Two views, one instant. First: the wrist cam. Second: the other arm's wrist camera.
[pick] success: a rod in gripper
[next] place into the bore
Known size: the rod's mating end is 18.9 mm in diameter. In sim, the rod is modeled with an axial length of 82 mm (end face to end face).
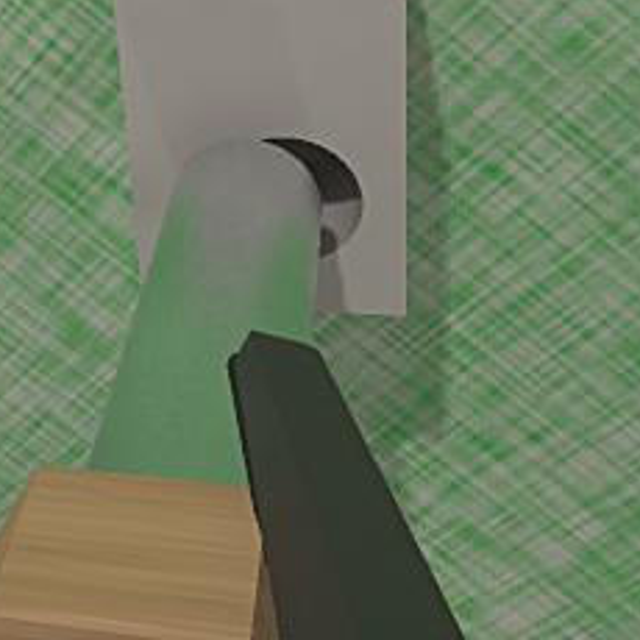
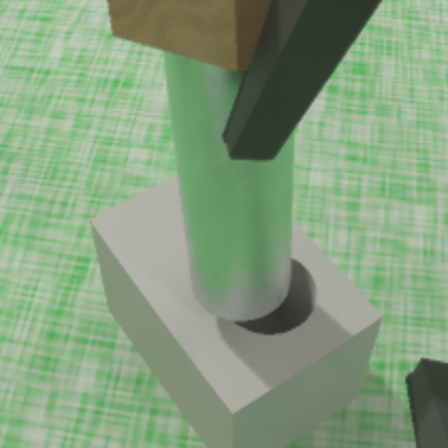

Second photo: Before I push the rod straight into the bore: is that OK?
Not yet. Tilt the rod's tail end 2.5° right and 2.3° towards the camera, pivoting on its tip. Shift the rod 5.3 mm right and 0.9 mm away from the camera. Then slide it straight in.
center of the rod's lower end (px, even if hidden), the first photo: [247, 197]
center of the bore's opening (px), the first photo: [287, 200]
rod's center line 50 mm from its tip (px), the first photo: [194, 469]
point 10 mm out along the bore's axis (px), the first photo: [282, 245]
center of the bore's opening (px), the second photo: [268, 292]
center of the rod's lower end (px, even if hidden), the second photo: [241, 285]
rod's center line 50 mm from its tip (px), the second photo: [231, 89]
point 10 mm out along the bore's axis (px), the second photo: [270, 263]
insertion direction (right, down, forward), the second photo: [-0.04, 0.68, 0.73]
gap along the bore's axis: 3.5 mm
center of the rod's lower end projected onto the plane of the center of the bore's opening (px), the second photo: [240, 294]
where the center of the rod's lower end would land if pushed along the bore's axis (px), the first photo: [249, 182]
